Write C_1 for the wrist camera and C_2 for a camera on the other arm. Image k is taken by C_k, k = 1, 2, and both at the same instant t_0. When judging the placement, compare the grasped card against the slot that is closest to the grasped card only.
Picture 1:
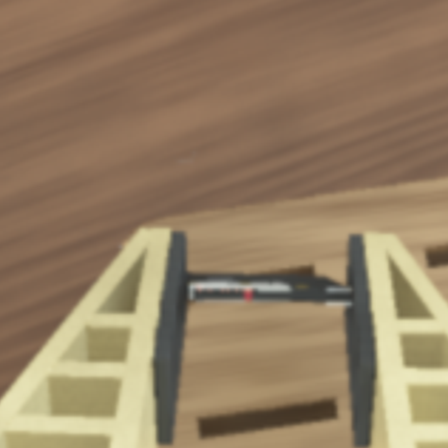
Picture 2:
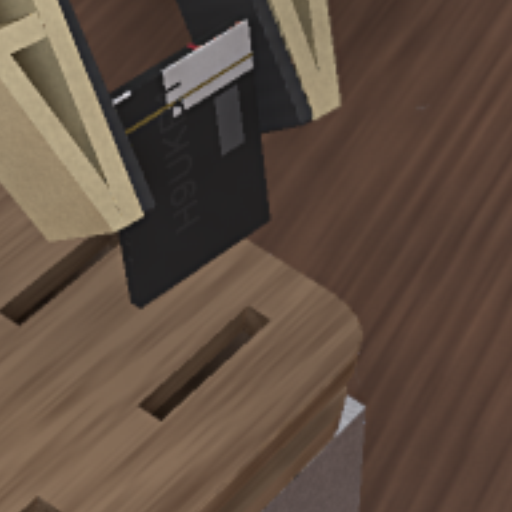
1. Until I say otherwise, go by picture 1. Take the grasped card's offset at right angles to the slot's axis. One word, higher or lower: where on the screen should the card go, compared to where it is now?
higher

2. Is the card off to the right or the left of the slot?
It's off to the right.

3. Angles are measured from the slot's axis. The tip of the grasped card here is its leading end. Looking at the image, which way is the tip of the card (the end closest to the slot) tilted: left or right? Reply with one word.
left

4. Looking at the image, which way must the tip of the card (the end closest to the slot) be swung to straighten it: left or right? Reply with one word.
right

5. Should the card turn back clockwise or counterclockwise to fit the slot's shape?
counterclockwise

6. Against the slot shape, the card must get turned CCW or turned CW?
CCW

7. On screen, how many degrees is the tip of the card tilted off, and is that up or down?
15.1°, up
